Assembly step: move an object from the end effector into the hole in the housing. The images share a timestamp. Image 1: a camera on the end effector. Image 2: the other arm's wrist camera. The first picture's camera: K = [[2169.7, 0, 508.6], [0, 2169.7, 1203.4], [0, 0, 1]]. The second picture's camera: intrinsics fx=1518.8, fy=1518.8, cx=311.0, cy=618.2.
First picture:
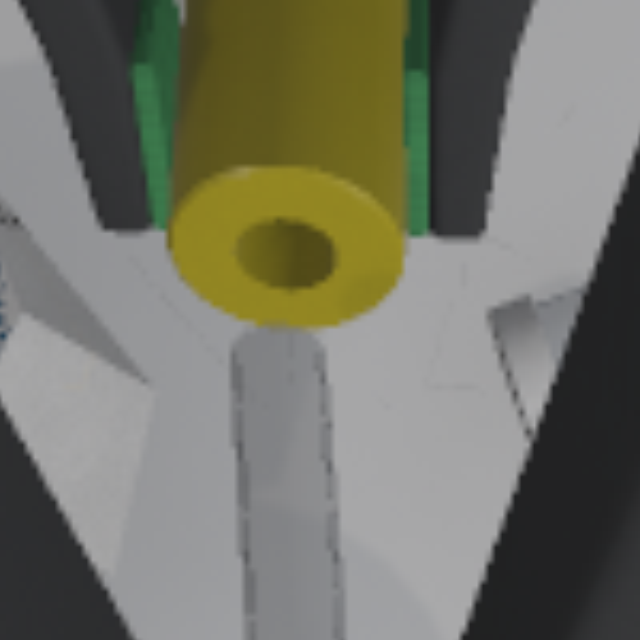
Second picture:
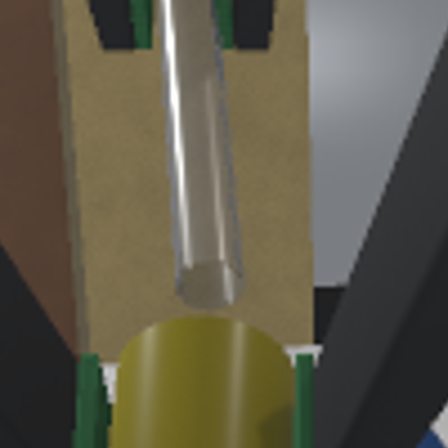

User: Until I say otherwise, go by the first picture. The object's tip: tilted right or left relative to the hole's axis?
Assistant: Left

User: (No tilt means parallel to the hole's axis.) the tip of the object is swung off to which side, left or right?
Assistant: left
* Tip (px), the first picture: (277, 355)
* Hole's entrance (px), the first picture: (286, 255)
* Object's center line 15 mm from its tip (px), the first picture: (288, 513)
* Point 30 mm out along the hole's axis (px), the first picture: (271, 564)
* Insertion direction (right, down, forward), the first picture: [0.01, -0.96, 0.27]
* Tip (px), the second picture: (210, 285)
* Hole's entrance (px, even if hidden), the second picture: (207, 377)
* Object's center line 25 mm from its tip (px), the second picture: (198, 142)
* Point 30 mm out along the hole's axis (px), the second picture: (217, 195)
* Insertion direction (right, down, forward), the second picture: [0.00, 0.84, -0.55]
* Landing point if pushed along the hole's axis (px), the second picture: (206, 362)
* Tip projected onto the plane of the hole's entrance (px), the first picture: (283, 235)
